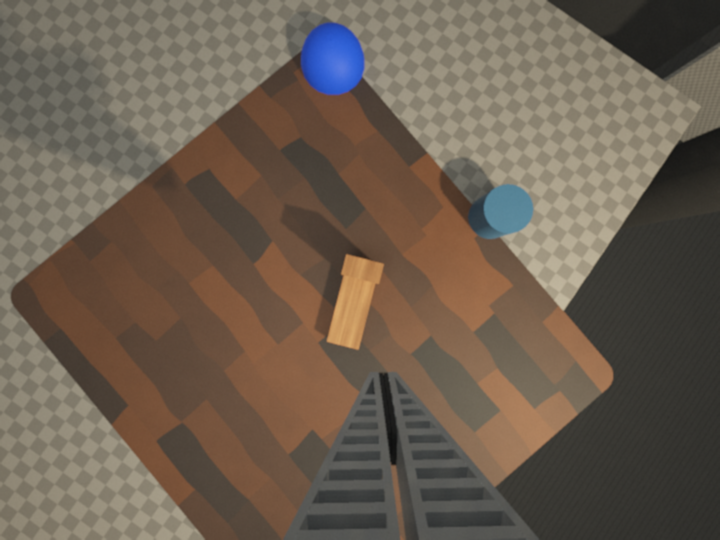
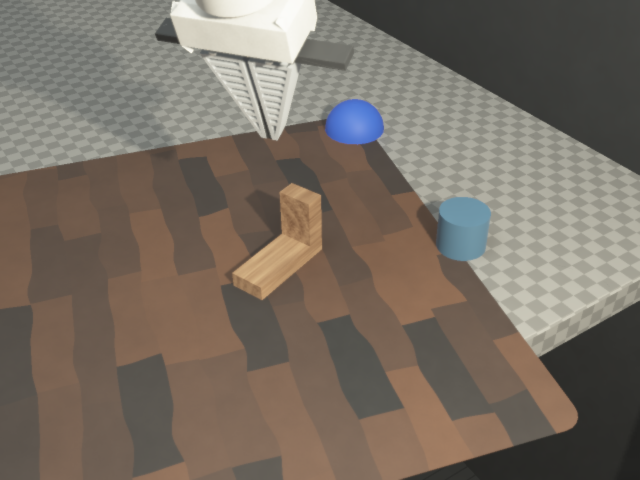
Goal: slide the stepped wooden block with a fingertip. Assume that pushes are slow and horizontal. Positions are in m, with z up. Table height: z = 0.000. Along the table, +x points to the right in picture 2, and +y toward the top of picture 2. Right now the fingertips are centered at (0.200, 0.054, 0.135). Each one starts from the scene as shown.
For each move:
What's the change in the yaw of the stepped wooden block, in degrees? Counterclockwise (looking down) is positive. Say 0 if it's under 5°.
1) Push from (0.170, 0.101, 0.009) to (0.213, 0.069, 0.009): 64
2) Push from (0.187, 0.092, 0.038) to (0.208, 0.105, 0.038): -12
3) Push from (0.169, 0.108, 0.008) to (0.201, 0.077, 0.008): 47
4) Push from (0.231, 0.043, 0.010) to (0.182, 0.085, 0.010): -49
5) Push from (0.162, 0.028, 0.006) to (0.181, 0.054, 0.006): 0
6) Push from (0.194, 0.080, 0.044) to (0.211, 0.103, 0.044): 0
